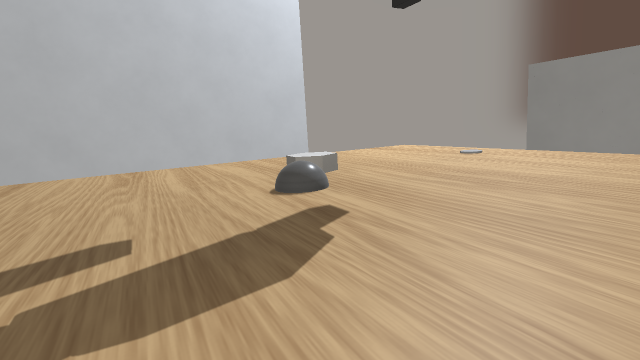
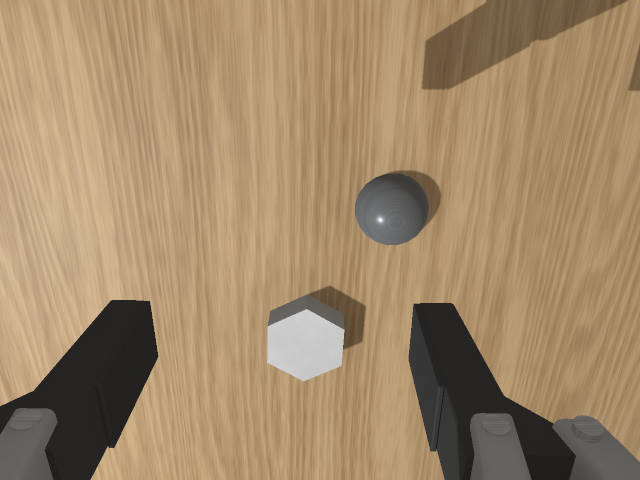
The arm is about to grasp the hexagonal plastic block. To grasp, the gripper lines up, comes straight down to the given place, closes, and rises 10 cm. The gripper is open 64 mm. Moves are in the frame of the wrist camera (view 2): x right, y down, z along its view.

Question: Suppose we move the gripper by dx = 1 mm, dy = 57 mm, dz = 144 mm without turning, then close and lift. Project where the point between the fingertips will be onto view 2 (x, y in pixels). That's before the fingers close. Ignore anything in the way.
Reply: (304, 389)

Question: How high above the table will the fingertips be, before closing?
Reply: 3 mm

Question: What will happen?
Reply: The fingers miss it, and close on air.
